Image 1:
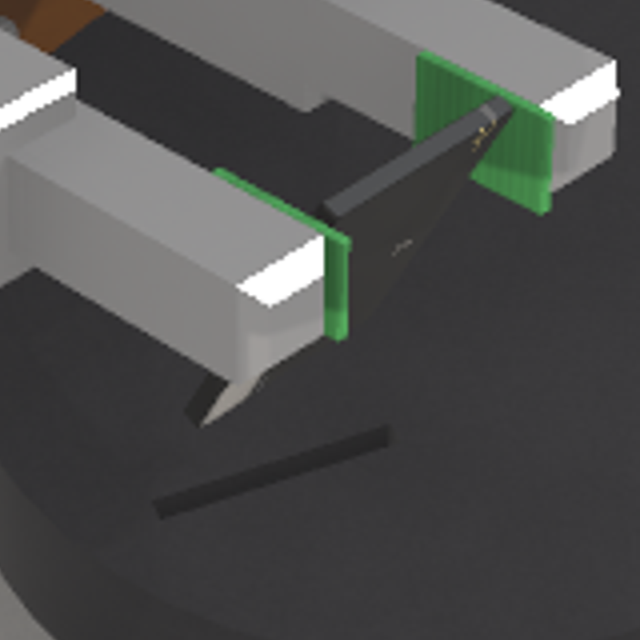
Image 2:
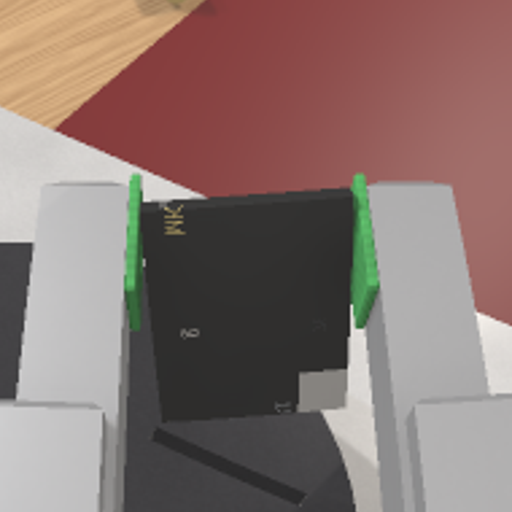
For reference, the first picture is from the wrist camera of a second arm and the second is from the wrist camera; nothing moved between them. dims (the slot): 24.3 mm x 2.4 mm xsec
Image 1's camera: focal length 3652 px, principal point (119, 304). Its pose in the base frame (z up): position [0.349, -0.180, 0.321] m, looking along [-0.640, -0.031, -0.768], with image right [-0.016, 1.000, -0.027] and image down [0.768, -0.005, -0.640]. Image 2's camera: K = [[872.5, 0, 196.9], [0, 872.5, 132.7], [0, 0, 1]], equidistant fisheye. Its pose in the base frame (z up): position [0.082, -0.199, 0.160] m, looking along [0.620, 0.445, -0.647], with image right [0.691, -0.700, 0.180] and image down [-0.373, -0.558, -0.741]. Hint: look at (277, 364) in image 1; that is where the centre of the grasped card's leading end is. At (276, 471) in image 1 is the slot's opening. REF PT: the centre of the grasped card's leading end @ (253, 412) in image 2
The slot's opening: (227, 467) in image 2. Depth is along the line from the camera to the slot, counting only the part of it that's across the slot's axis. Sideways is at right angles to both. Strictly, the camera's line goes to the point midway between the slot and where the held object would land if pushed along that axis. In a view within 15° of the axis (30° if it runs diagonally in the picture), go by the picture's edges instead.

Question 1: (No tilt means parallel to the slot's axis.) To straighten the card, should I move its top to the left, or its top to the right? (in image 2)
Top to the right
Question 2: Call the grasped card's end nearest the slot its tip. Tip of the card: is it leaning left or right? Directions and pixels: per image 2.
Right.
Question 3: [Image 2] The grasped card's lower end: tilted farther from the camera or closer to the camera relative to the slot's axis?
Closer
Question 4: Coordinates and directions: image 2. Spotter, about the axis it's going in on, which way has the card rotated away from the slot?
Counterclockwise
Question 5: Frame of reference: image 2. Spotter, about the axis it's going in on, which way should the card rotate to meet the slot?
Clockwise
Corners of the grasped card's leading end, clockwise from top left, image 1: (181, 413), (354, 301), (369, 318), (197, 430)
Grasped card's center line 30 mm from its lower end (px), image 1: (411, 168)
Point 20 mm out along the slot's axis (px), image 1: (278, 336)
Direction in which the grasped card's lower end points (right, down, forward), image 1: [-0.34, 0.56, 0.75]
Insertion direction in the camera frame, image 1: [0.03, 0.64, 0.77]
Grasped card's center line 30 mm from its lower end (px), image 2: (247, 214)
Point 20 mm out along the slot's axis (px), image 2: (260, 397)
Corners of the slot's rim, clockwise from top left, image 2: (155, 426), (306, 493), (301, 506), (148, 438)
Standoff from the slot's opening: 16.1 mm
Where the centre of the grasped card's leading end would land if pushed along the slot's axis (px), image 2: (228, 466)
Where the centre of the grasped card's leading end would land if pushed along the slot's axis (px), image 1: (276, 472)
